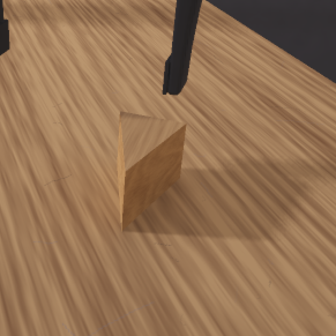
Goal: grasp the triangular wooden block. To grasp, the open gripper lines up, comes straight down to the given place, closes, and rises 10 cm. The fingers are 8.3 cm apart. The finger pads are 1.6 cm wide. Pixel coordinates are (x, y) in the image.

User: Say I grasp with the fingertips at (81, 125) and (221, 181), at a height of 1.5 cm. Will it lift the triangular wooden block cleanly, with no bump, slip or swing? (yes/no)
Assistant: yes
